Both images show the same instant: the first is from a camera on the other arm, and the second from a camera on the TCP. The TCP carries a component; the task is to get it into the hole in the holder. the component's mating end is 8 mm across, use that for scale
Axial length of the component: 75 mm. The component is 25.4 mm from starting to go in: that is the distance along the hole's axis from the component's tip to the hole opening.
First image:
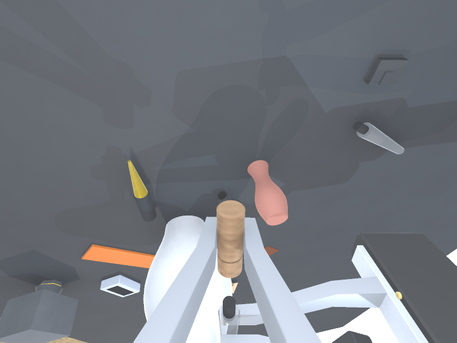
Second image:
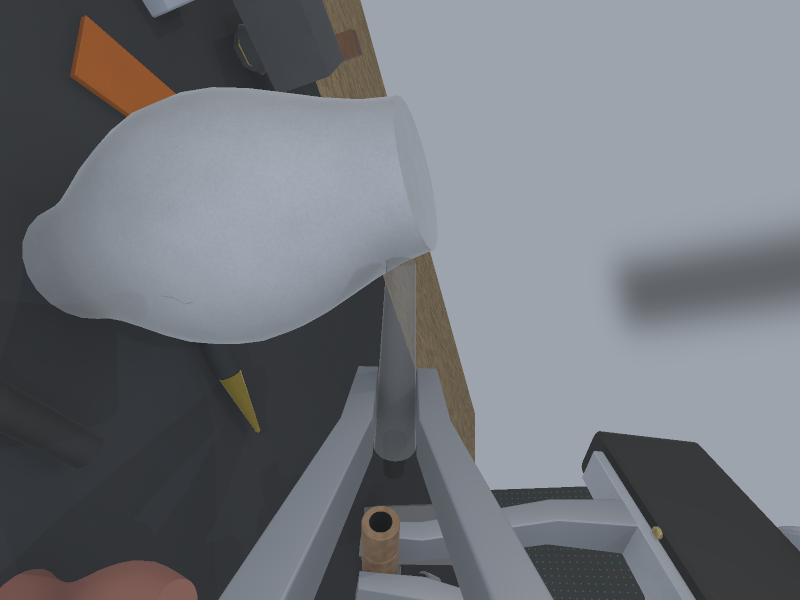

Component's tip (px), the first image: (229, 301)
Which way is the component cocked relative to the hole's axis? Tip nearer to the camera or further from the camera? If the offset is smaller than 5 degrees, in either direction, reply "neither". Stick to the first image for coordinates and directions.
neither
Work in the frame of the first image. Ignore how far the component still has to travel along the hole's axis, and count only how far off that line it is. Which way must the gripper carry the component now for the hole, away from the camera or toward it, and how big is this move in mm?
Away from the camera, 4 mm.
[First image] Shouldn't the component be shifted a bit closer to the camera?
No
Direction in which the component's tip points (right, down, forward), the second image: [-0.03, 0.92, 0.40]
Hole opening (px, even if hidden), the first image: (229, 267)
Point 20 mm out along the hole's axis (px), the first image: (229, 289)
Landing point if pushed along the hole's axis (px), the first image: (229, 274)
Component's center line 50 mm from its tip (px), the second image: (398, 342)
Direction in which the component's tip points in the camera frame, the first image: [0.01, -0.88, -0.48]
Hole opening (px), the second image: (380, 521)
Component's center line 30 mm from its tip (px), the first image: (228, 328)
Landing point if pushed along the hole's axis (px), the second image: (392, 521)
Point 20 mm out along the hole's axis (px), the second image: (381, 481)
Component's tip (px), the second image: (394, 470)
